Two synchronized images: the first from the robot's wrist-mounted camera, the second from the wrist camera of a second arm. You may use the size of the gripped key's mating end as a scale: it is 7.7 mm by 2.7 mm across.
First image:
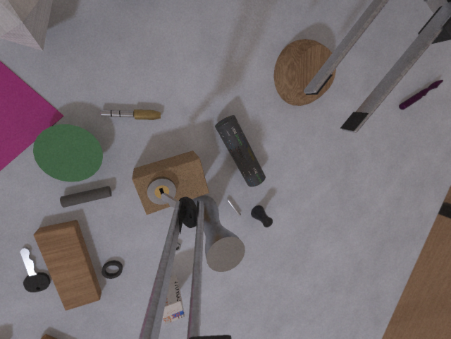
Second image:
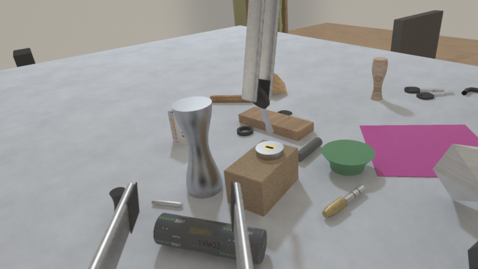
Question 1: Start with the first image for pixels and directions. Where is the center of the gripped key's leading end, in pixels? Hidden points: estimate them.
x=162, y=196

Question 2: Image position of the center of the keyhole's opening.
x=161, y=191

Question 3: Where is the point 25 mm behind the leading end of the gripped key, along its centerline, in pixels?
x=175, y=204

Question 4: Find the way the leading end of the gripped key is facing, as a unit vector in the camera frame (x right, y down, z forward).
[-0.64, -0.17, 0.75]

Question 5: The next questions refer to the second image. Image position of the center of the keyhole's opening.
x=269, y=147

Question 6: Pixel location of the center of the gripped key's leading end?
x=270, y=133

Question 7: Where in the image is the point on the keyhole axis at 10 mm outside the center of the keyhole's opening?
x=269, y=138

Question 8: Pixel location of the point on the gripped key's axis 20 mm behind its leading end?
x=265, y=117

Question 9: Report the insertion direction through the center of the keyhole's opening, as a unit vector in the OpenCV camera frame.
[0.09, 0.89, 0.45]

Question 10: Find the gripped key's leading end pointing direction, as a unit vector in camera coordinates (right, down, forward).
[0.30, 0.69, 0.66]

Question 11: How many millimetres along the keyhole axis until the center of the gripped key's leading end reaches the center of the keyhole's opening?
15.6 mm

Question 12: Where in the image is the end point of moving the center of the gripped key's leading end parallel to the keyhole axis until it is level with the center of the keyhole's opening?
x=271, y=148

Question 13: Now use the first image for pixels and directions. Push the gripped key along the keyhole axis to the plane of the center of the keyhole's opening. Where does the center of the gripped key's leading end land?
x=161, y=189

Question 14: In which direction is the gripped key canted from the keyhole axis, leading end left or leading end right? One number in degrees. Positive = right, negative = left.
-21

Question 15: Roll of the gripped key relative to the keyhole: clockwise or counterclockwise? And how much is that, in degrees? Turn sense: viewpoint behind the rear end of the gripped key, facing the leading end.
Hard to tell from this view: somewhere between 36° clockwise and 3° clockwise. A closer look or another angle would help.

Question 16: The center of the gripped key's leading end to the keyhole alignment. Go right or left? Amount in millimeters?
0.2 mm right

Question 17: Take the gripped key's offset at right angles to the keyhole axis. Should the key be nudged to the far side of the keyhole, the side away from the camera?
Yes

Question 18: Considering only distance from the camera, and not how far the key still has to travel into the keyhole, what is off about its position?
It is too close to the camera

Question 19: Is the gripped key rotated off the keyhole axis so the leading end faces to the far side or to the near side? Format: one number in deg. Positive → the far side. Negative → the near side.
3

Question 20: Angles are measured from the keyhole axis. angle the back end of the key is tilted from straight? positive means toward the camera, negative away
+3°
